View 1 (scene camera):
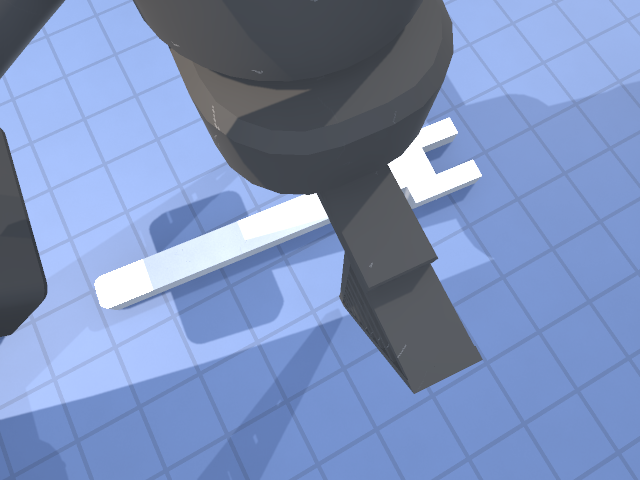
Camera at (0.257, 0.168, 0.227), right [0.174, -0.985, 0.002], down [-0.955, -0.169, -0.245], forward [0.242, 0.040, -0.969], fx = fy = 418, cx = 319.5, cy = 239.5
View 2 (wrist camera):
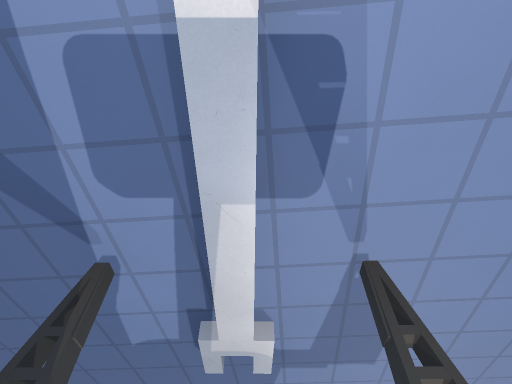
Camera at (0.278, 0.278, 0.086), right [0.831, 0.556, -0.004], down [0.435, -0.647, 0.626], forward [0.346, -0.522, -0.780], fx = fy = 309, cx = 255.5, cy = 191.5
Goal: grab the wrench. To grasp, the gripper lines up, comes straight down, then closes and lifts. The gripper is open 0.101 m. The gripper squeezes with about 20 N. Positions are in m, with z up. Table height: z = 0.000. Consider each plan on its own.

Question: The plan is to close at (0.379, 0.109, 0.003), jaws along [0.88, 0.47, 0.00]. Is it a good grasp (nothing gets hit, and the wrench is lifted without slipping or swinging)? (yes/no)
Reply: no

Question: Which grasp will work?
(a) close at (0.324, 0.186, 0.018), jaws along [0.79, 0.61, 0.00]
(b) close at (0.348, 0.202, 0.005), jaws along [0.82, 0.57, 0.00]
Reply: (b)

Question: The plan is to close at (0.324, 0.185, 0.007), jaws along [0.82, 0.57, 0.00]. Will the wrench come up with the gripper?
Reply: Yes.

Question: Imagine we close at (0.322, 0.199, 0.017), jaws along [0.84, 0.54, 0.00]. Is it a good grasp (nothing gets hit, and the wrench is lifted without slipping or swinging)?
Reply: No

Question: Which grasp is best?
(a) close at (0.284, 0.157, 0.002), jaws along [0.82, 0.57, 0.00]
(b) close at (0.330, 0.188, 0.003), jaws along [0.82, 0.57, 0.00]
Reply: (b)

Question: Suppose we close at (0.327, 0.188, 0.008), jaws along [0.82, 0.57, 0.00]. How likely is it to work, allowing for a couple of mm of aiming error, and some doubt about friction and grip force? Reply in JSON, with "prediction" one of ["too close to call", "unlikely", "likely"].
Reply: {"prediction": "too close to call"}

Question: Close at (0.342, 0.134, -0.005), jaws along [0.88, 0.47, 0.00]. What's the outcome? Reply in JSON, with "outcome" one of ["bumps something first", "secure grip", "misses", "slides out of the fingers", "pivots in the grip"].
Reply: {"outcome": "bumps something first"}
